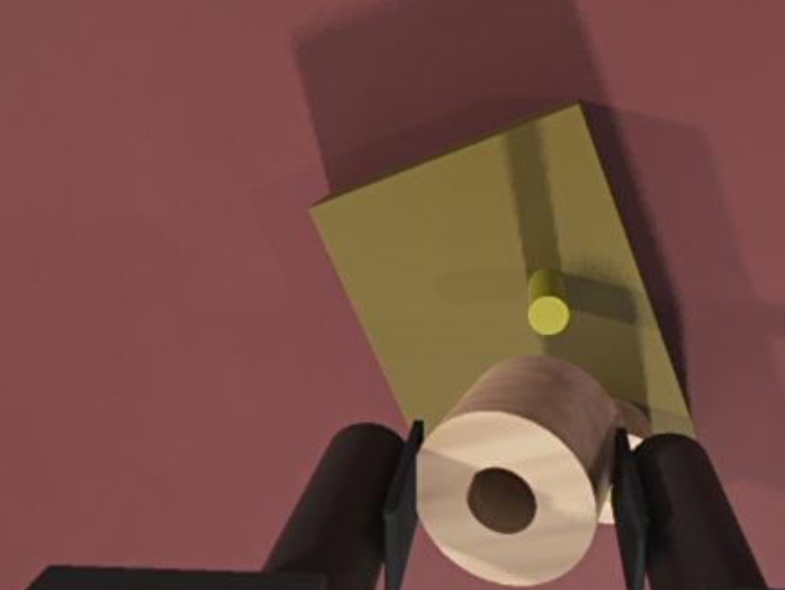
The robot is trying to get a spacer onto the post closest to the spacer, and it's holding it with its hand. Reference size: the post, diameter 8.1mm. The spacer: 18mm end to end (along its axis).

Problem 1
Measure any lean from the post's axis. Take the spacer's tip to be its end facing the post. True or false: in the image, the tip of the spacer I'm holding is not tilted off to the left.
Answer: True

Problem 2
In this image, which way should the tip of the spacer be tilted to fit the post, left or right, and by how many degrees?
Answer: Left, 16 degrees

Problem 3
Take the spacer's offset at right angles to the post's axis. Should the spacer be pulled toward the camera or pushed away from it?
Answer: pushed

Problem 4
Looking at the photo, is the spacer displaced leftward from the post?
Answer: Yes
